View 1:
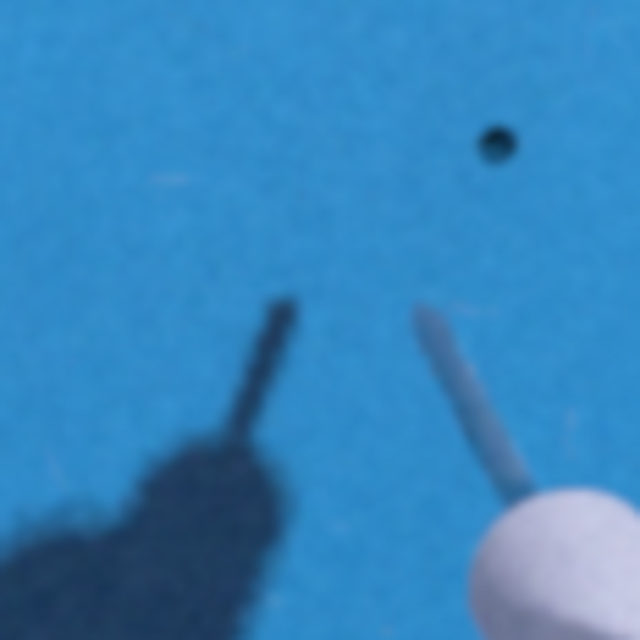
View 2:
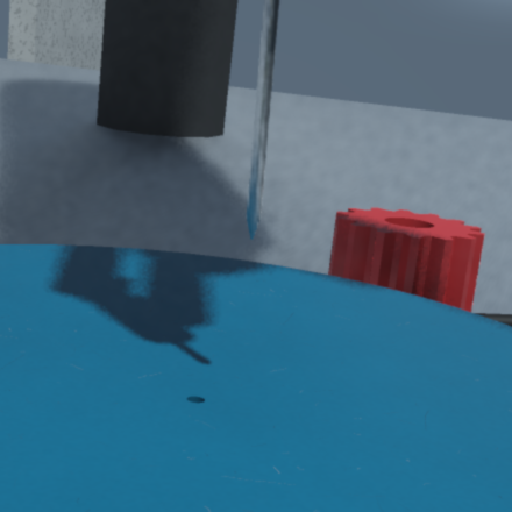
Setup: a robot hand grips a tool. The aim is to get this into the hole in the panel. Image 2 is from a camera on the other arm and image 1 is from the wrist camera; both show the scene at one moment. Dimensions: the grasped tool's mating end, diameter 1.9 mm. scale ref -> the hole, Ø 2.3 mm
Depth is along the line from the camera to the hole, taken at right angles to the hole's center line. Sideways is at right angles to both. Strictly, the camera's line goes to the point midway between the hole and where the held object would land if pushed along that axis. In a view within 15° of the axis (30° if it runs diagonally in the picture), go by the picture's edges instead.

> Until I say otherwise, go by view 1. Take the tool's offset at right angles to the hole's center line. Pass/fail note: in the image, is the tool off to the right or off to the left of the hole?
Off to the left

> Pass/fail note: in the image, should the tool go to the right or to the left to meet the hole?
To the right

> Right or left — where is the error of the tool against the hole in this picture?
Left

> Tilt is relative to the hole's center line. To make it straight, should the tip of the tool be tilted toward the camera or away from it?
The tip should be tilted 2° away from the camera.
